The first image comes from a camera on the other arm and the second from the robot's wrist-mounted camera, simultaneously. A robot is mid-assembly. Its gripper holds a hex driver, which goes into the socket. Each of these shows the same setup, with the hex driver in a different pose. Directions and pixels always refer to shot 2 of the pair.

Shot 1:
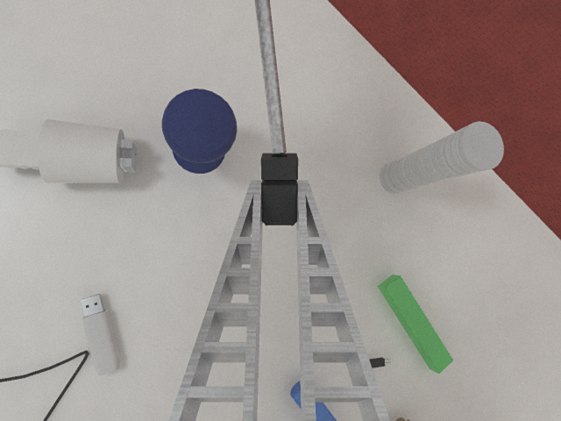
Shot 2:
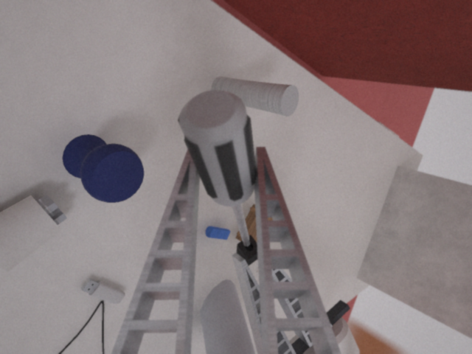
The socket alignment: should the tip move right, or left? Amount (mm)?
Right, 2.3 mm
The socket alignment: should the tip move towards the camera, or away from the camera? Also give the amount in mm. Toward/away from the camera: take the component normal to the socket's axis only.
Towards, 2.0 mm
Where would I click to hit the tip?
x=246, y=243

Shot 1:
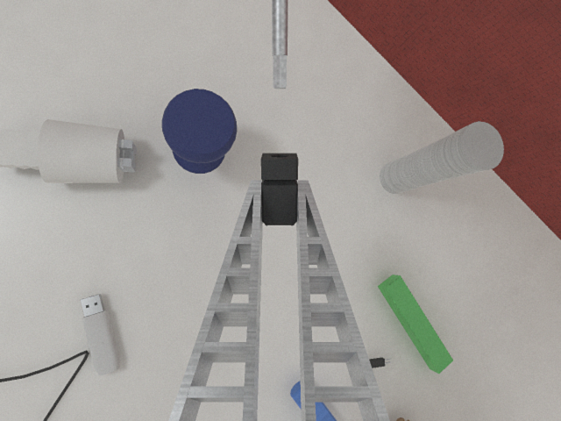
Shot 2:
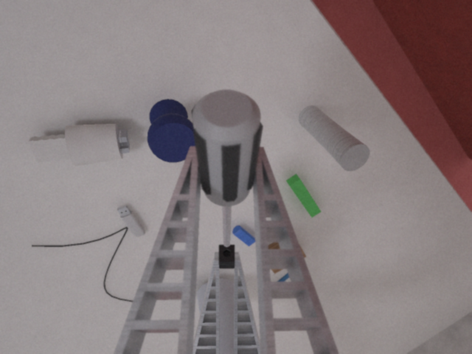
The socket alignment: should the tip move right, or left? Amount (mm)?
0.0 mm
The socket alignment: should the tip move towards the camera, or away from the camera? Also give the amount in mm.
0.0 mm
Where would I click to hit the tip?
x=226, y=243

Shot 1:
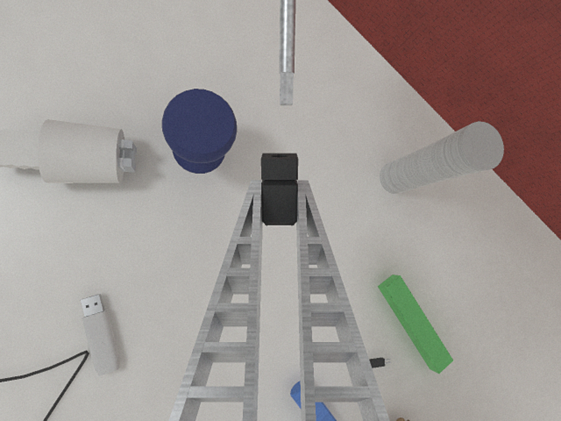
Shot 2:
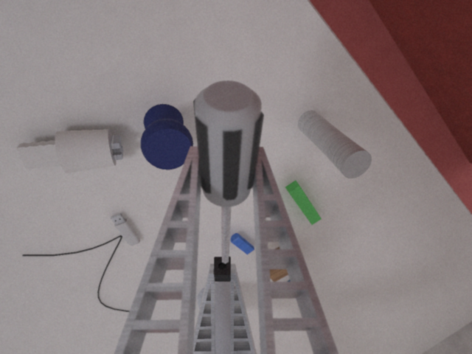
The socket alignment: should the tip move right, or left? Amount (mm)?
Left, 2.2 mm
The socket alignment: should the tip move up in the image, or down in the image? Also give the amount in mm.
Up, 0.8 mm
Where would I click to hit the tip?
x=225, y=260
